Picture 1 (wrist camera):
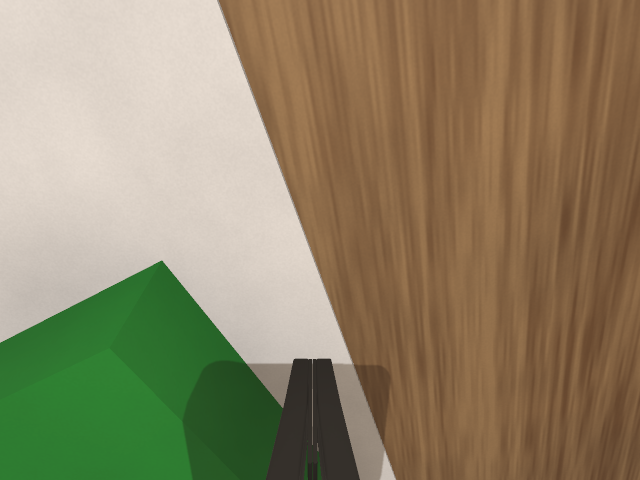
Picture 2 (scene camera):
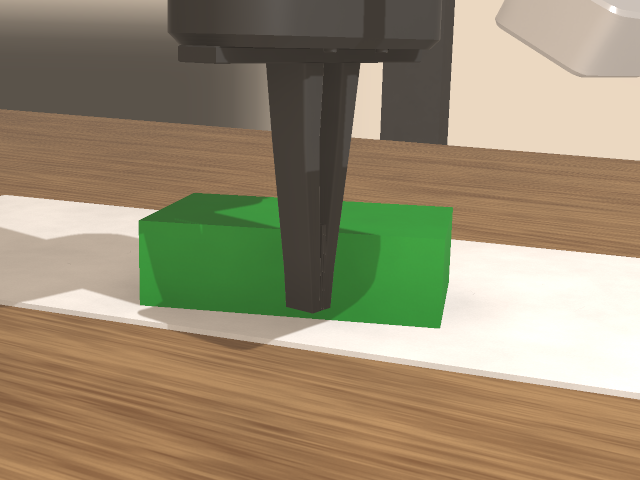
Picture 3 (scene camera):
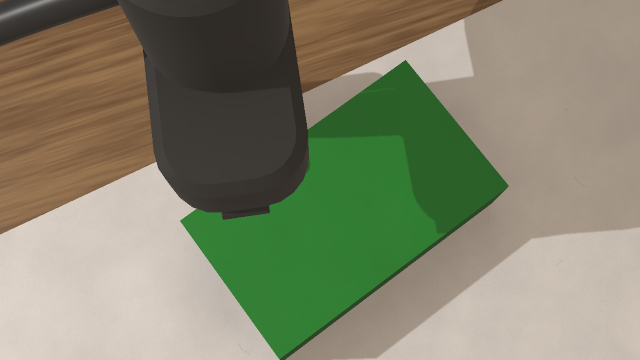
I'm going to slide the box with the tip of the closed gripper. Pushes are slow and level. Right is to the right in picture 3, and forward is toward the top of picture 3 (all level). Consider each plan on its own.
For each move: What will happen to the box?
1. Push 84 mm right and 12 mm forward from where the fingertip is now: It slides, and turns clockwise by about 15° (seen from above).
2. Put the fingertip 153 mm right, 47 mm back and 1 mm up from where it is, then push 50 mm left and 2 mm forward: It slides, and turns counterclockwise by about 15° (seen from above).
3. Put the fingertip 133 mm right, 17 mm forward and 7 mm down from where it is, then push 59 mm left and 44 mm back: It slides along with almost no turn.
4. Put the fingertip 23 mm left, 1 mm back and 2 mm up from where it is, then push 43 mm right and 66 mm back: It slides, and turns counterclockwise by about 30° (seen from above).
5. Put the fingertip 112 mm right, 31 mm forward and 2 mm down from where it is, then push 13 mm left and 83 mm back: It slides, and turns clockwise by about 30° (seen from above).
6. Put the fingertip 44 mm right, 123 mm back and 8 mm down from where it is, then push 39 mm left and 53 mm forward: It slides, and turns clockwise by about 35° (seen from above).
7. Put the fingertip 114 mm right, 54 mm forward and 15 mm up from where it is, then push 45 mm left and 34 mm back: It slides, and turns counterclockwise by about 10° (seen from above).
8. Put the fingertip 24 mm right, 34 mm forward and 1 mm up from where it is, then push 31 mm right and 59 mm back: It slides, and turns clockwise by about 15° (seen from above).
